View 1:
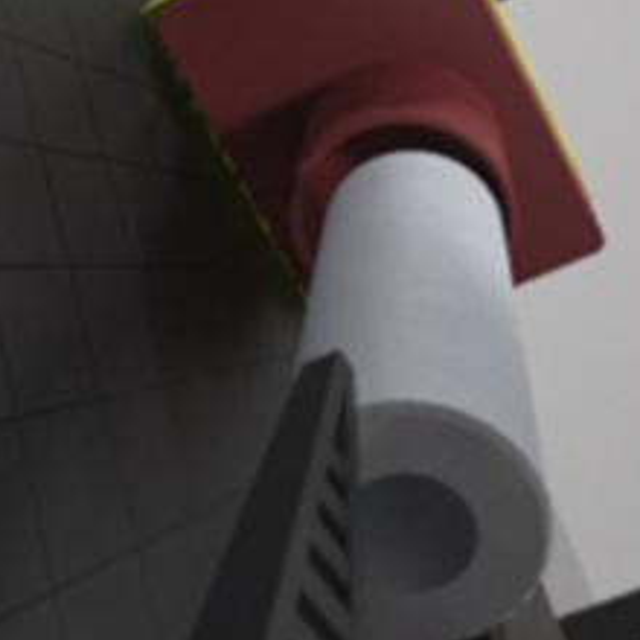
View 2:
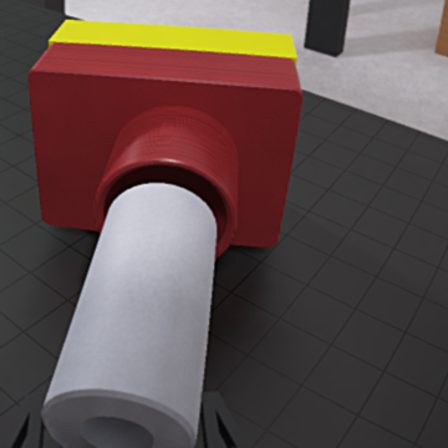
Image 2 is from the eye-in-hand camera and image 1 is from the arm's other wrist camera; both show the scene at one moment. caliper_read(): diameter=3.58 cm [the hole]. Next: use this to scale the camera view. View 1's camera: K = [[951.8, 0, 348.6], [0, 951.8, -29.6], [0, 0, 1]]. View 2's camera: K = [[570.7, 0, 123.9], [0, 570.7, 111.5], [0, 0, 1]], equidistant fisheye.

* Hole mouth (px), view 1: (399, 222)
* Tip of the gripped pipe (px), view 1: (412, 235)
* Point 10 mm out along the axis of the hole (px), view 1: (398, 250)
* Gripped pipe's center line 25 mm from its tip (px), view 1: (411, 318)
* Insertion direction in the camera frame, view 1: [0.07, -0.21, 0.97]
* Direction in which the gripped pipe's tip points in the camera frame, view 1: [0.07, -0.21, 0.97]
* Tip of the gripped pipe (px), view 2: (161, 228)
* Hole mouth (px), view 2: (164, 220)
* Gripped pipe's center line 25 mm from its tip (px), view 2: (147, 294)
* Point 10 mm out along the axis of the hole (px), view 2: (159, 243)
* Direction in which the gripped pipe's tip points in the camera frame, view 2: [0.18, -0.46, 0.87]
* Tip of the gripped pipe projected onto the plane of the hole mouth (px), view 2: (164, 213)
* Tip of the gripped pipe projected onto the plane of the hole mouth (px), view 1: (413, 216)
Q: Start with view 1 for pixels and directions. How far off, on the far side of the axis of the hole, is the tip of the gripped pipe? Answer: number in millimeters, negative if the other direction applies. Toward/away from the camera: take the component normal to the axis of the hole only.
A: -1
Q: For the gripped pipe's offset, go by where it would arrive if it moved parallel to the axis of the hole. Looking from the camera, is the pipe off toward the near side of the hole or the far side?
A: Near side
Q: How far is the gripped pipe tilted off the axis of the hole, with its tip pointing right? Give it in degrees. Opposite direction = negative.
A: 0
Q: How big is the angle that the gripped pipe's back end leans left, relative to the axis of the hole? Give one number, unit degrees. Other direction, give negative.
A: 0
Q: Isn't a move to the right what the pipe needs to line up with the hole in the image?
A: No
